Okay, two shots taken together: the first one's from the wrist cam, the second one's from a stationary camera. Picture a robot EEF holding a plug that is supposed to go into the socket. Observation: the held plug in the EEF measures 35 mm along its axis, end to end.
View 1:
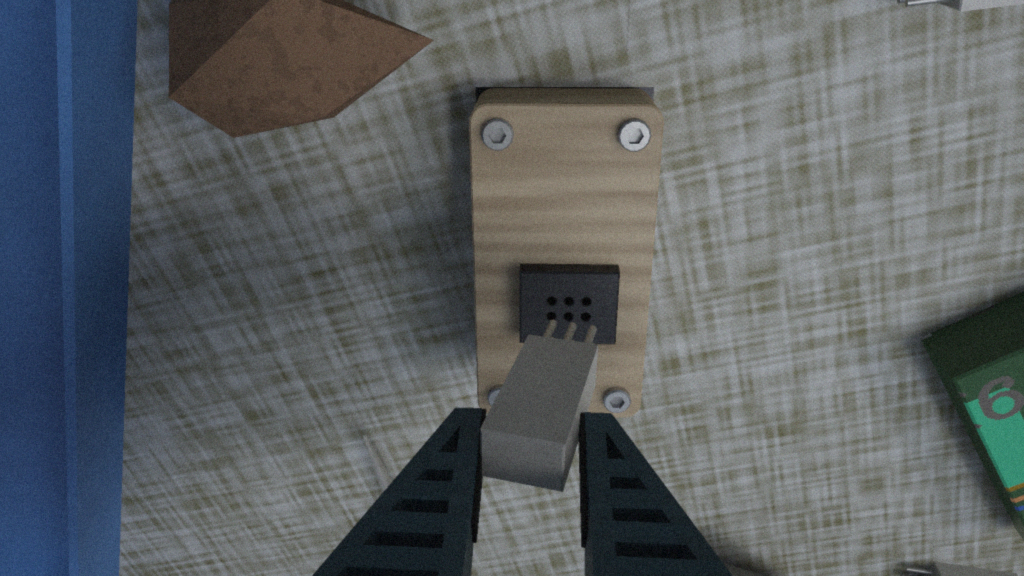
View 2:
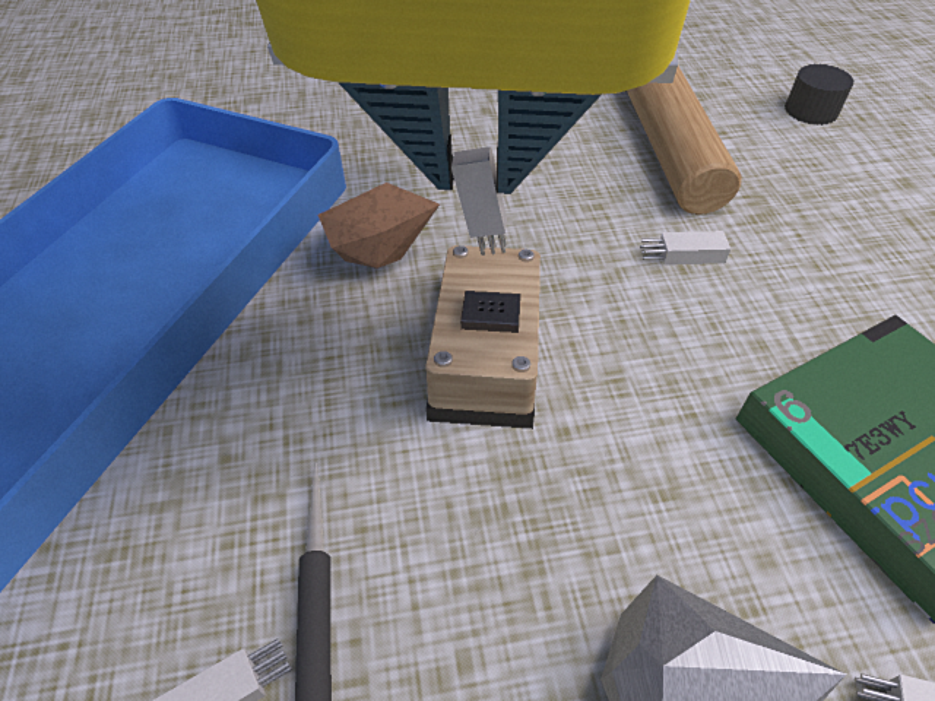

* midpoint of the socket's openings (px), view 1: (568, 309)
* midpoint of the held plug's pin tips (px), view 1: (572, 334)
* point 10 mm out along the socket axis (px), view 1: (570, 332)
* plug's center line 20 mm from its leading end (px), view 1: (546, 398)
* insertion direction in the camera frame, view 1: [0.05, -0.42, 0.91]
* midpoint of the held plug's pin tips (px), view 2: (493, 250)
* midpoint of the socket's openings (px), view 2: (491, 306)
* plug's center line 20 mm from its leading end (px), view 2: (481, 199)
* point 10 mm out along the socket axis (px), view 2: (492, 284)
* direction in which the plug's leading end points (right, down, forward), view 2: [0.22, 0.69, 0.69]
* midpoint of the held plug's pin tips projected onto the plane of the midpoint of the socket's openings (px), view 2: (492, 296)
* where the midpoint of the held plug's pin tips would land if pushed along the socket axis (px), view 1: (569, 286)

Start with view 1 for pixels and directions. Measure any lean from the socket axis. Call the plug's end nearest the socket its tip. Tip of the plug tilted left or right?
Right

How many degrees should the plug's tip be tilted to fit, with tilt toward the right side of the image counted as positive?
-13°

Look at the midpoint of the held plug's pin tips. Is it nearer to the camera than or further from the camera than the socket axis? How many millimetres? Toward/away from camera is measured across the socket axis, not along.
5.1 mm nearer

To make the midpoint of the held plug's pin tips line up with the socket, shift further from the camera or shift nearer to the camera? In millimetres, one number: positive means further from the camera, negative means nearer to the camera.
5.1

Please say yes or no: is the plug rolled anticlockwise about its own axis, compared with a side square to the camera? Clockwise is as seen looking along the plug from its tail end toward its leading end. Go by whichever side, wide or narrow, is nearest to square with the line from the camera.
yes

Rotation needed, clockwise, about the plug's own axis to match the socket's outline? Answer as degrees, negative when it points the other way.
-1

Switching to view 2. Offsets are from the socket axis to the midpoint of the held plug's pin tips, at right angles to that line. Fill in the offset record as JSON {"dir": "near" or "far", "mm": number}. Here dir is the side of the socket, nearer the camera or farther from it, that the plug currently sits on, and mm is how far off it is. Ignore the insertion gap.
{"dir": "far", "mm": 5.2}

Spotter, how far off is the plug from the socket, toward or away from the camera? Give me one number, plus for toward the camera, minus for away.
-5.2 mm
